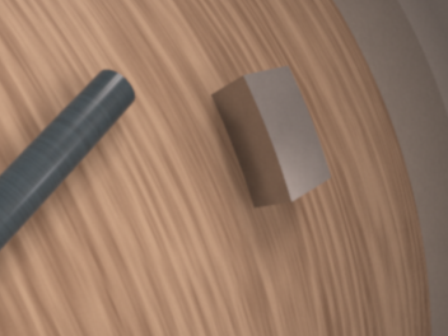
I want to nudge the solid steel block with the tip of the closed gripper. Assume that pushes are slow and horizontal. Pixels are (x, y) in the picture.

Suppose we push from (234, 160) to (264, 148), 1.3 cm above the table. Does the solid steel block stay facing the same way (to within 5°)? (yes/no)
no
